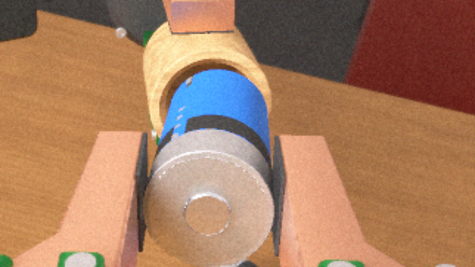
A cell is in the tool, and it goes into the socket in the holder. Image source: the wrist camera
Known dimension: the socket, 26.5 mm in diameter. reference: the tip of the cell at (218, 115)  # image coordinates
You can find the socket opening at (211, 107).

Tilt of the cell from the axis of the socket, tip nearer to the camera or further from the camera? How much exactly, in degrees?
Further, 8°

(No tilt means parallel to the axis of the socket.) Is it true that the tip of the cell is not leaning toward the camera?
Yes

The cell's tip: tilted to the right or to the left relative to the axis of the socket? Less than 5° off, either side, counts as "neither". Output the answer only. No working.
Right

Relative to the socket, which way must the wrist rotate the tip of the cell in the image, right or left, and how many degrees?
Left, 10 degrees

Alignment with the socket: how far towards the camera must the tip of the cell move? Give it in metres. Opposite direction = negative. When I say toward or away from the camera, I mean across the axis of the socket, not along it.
-0.0053

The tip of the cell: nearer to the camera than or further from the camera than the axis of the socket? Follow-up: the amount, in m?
Nearer, 0.0053 m
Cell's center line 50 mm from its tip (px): (207, 212)
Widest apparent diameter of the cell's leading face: 98 px
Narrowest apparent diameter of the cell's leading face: 90 px
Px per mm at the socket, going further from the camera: 3.1
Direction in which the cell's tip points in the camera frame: [0.10, -0.36, 0.93]
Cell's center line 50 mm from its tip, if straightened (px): (259, 228)
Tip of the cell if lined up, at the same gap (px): (220, 133)
